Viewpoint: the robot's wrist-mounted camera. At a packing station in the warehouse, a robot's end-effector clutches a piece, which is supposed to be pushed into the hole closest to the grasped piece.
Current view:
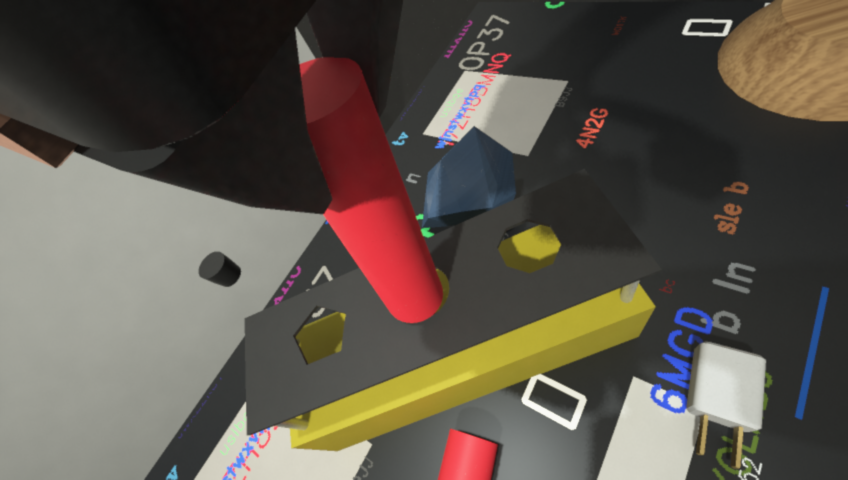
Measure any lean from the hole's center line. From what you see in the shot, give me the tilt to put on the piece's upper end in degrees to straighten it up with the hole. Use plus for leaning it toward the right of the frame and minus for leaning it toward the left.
-5°
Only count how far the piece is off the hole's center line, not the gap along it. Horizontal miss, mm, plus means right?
-1.6 mm
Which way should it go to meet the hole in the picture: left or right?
Right
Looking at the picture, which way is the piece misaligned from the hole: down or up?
Down
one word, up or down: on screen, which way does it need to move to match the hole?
up
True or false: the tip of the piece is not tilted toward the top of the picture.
True
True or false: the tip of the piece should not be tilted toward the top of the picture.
False
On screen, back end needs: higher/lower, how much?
Lower, 5°
